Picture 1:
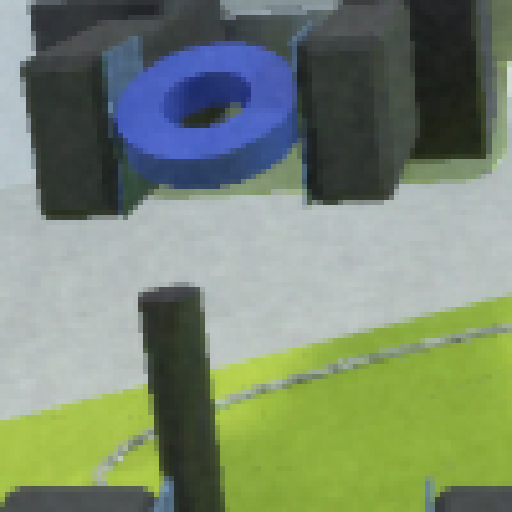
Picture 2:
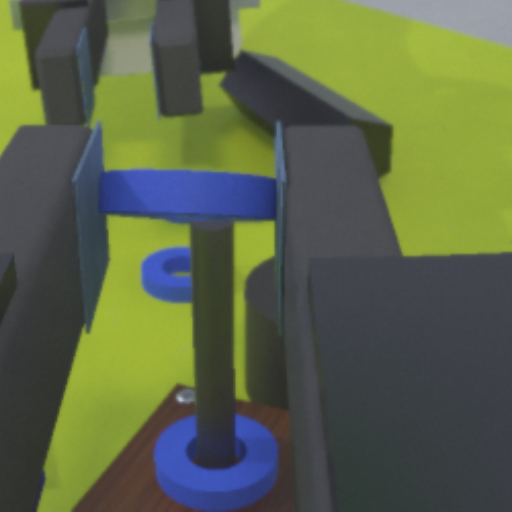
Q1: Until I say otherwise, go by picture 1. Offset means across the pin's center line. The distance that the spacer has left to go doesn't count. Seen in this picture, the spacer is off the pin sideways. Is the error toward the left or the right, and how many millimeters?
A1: Toward the right, 8.3 mm
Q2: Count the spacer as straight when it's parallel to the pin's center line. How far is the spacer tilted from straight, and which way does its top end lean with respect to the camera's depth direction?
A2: 27.7 degrees, top end toward the camera
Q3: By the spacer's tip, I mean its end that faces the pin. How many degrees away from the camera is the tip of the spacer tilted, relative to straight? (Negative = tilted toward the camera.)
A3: 27.7°
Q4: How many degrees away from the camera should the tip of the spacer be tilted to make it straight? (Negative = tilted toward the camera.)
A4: -27.7°
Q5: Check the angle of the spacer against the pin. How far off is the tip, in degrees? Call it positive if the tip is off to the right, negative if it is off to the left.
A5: +7.5°
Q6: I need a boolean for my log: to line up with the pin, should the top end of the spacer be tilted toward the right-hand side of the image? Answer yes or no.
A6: yes
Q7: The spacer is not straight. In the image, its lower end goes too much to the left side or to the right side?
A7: right
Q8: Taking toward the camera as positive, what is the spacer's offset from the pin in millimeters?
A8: -27.5 mm
